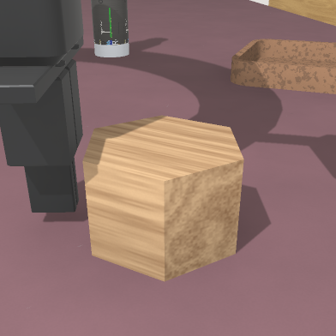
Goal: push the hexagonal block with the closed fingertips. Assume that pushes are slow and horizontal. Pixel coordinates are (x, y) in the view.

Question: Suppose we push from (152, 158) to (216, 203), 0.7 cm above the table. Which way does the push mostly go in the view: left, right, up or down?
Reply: right

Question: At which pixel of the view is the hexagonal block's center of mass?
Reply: (163, 189)

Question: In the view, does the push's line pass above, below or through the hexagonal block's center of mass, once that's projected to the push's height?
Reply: Above it

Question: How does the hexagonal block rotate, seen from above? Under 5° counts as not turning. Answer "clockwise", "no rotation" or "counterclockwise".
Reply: clockwise
